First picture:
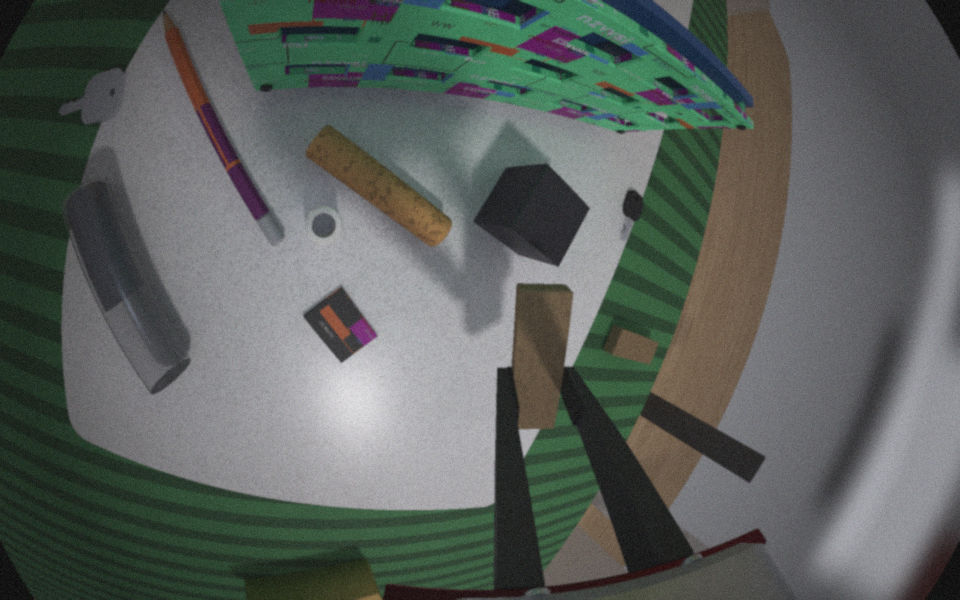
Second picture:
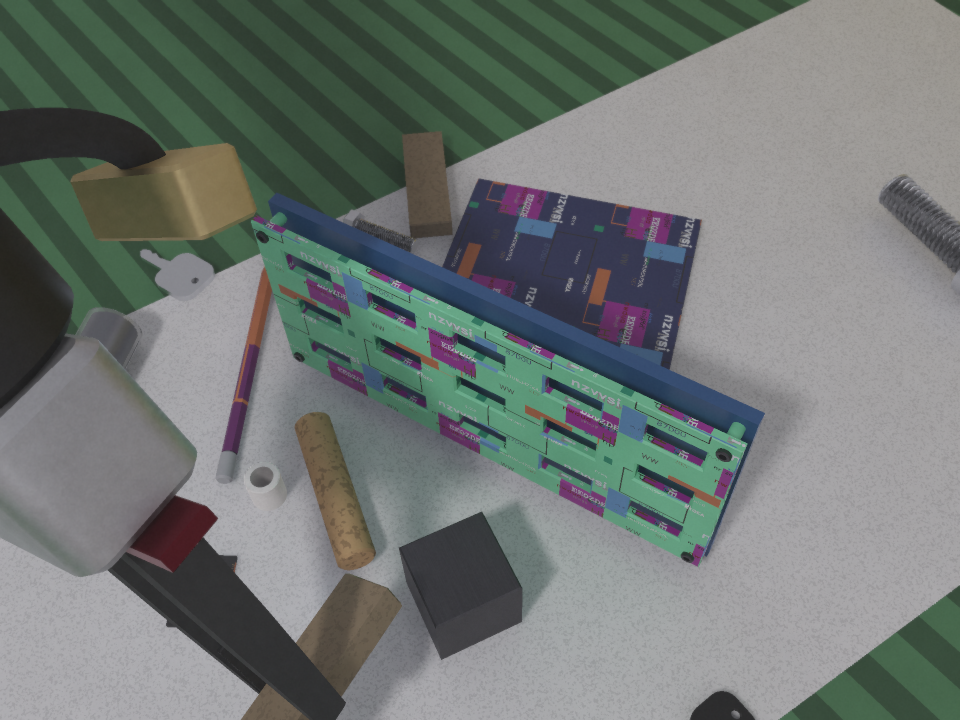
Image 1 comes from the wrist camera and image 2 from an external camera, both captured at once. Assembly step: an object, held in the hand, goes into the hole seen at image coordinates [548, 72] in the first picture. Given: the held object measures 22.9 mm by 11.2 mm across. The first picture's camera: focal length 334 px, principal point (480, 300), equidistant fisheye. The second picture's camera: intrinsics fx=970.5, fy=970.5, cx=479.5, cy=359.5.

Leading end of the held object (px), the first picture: (544, 286)
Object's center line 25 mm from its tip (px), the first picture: (539, 340)
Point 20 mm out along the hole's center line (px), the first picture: (548, 119)
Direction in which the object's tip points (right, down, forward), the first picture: [0.02, -0.95, -0.31]
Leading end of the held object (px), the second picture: (374, 587)
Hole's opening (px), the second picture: (479, 395)
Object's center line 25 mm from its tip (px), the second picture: (334, 645)
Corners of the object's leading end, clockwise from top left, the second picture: (348, 573), (387, 587), (400, 602), (361, 587)
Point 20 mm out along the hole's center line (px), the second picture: (453, 431)
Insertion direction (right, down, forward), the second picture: [0.52, -0.70, 0.48]
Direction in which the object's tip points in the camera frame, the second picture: [0.52, -0.71, 0.47]
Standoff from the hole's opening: 87.4 mm
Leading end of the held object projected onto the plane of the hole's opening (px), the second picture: (496, 413)
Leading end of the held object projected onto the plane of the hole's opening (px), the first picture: (550, 81)
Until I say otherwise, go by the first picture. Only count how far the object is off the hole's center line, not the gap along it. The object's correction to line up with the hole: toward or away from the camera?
Toward
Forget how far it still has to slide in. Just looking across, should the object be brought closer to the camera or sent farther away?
closer
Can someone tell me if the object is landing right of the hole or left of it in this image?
It's landing right of it.
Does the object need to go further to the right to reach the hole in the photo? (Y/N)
N
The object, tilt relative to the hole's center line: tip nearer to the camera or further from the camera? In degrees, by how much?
1° nearer
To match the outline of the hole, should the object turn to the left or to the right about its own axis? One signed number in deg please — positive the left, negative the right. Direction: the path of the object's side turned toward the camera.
-28
